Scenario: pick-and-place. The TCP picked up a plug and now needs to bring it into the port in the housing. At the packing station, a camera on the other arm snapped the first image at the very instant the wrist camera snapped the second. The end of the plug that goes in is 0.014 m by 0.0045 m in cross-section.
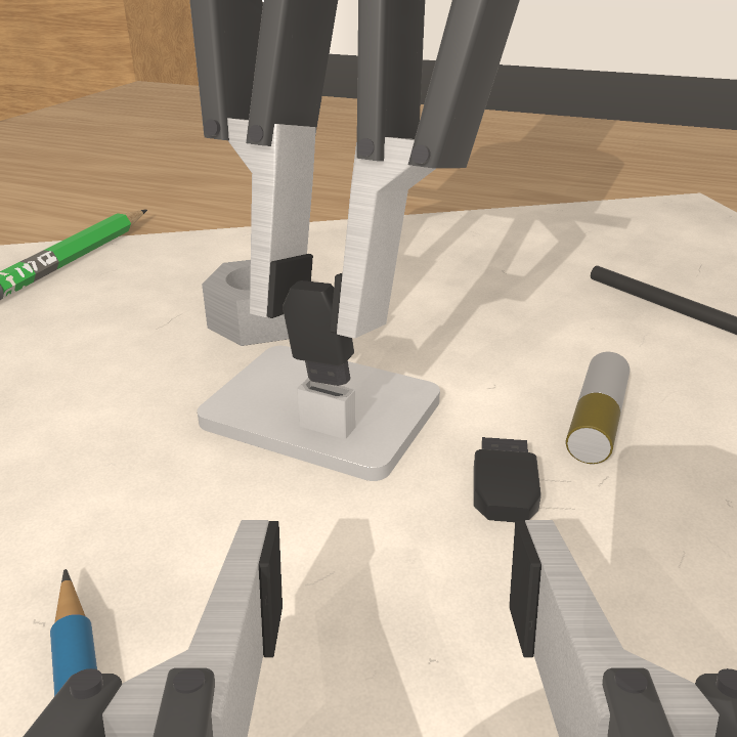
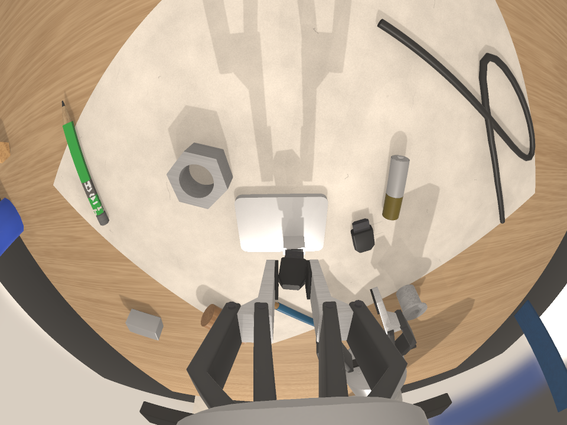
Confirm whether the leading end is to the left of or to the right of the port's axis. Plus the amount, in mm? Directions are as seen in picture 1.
Right, 0.7 mm
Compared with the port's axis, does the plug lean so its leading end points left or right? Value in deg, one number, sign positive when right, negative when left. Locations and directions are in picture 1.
7
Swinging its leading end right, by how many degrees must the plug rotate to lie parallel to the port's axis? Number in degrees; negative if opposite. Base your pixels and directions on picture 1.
-7
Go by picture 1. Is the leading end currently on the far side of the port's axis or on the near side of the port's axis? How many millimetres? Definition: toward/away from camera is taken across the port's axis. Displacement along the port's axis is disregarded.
Far side, 0.7 mm
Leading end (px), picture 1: x=327, y=380
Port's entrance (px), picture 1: x=326, y=389
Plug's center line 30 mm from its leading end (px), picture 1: x=312, y=294
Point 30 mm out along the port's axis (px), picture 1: x=323, y=303
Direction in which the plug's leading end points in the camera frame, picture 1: [0.12, 0.85, 0.52]
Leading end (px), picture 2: x=294, y=252
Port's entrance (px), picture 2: x=294, y=251
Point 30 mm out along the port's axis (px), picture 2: x=295, y=280
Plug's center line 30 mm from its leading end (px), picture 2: x=291, y=284
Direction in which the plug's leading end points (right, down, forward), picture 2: [0.11, -0.59, 0.80]
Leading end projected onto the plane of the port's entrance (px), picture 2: x=294, y=250
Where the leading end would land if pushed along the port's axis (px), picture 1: x=328, y=387
